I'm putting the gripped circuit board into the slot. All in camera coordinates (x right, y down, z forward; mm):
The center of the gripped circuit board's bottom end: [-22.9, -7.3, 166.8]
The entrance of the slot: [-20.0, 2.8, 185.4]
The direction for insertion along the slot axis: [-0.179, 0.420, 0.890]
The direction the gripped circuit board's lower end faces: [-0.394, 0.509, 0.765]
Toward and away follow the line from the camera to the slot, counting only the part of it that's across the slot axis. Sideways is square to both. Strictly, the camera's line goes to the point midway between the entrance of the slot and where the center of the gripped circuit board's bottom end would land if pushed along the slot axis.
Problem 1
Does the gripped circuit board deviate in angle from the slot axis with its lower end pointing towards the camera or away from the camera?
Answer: towards
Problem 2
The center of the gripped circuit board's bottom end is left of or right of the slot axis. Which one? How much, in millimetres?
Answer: left, 7 mm
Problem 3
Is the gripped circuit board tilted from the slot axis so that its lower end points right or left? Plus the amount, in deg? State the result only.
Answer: left, 12°
